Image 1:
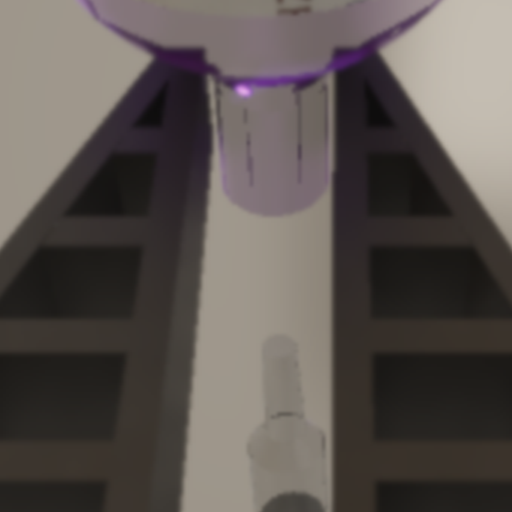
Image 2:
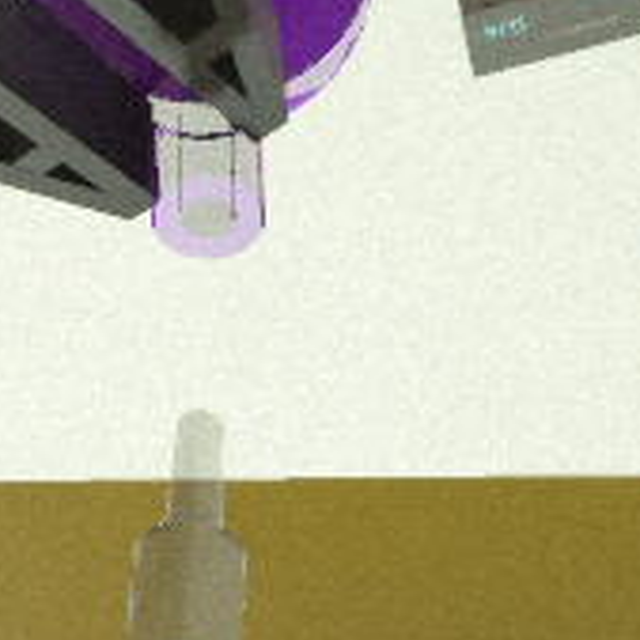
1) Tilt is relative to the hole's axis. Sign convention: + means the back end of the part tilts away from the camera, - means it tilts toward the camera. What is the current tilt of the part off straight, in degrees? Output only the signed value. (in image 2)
-9.2

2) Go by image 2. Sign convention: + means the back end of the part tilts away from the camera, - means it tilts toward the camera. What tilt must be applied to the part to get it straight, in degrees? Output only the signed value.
+9.2

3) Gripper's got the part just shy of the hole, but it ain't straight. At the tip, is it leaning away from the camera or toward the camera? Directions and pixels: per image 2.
Away

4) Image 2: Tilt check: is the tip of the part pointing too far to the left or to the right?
right

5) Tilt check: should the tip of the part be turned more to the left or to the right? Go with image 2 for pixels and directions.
left

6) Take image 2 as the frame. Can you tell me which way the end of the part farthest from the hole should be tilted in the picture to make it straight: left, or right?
Right

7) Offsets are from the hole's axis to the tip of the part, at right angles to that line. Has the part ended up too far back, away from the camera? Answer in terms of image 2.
No

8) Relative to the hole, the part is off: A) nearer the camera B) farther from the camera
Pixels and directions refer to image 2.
A

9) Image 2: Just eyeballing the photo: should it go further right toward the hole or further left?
It should go further right.

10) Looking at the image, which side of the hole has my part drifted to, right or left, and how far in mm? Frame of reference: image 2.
Left, 1.5 mm

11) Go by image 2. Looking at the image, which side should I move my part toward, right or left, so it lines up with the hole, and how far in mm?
Right, 1.5 mm
